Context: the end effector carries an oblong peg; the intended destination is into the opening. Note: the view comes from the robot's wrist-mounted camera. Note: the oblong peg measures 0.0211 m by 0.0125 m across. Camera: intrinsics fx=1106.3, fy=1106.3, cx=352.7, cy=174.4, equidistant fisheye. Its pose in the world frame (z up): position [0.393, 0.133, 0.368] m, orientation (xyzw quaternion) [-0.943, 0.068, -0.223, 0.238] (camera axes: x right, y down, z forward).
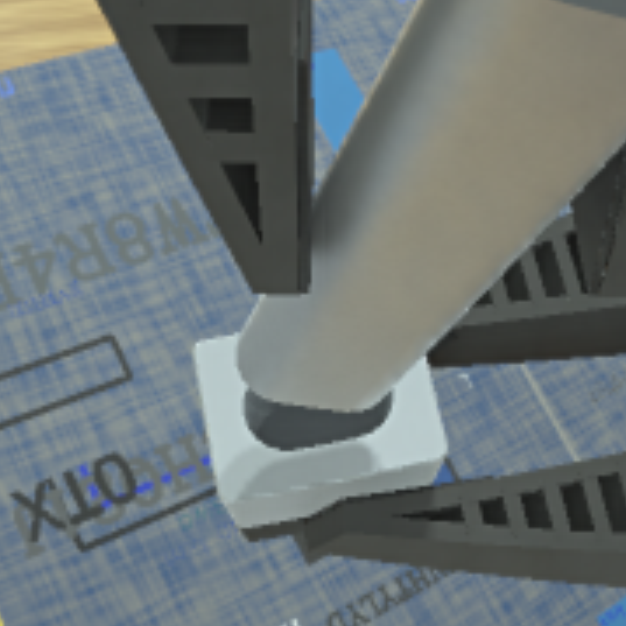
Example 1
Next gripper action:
Swing the oblong peg's tail end 15° left and 4° down in the image, pivoting on its leading end. Roll it 15° counterclockwise, as seen from its tail end. Move the oblong peg 1.9 mm down in the image. Then guide it straight in.
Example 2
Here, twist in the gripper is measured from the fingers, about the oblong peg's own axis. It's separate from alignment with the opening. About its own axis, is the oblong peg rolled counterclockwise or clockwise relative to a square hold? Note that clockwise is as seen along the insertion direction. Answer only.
clockwise
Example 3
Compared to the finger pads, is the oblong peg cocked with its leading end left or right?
left
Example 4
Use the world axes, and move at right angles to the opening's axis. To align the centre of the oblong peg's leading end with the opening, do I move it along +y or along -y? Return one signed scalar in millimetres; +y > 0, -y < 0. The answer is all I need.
-1.9
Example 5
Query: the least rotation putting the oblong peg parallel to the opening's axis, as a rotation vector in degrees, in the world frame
[1, -16, 0]
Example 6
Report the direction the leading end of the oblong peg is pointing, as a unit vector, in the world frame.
[0.12, -0.01, -0.99]
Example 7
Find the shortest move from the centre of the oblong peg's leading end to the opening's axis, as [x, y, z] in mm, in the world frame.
[-0.1, -1.9, 0.0]
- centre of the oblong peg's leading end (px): (314, 362)
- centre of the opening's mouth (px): (318, 400)
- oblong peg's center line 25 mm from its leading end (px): (370, 286)
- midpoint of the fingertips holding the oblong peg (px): (445, 234)
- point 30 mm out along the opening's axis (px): (315, 337)
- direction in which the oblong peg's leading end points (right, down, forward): [-0.28, 0.48, 0.83]
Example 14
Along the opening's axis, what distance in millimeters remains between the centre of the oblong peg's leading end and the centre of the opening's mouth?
Unclear from nearly end-on: roughly 0 to 16 mm. A look from the side would settle it.
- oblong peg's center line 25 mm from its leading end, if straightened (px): (311, 299)
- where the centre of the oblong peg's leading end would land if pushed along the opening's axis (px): (316, 387)
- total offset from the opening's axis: 1.9 mm
